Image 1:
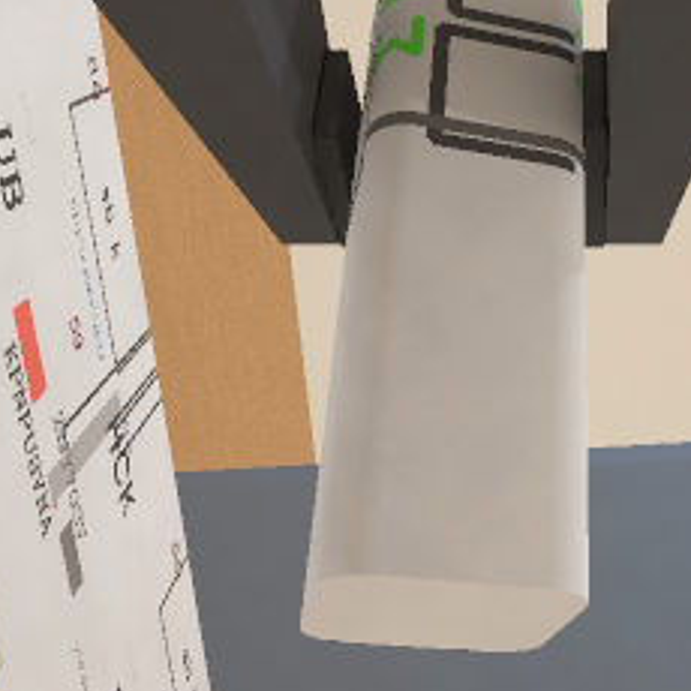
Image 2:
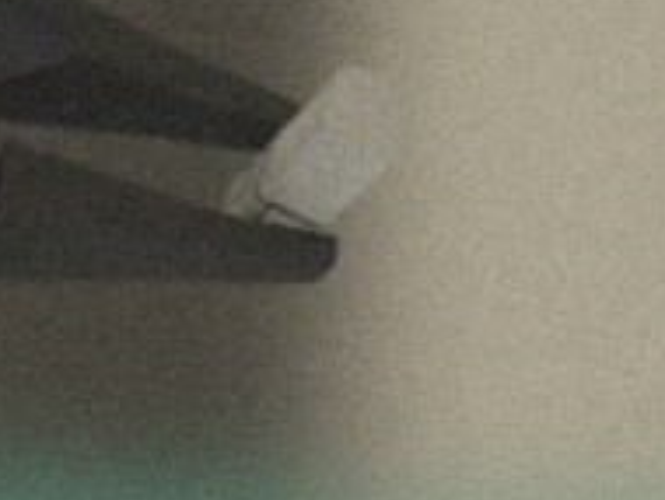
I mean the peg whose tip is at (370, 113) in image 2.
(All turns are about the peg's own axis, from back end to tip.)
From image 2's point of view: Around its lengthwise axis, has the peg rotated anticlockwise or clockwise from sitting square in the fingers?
Clockwise

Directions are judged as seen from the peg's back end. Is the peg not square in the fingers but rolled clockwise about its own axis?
No

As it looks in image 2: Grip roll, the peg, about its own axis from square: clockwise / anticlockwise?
Clockwise

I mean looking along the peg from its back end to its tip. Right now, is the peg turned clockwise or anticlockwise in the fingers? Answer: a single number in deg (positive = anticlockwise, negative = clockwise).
16
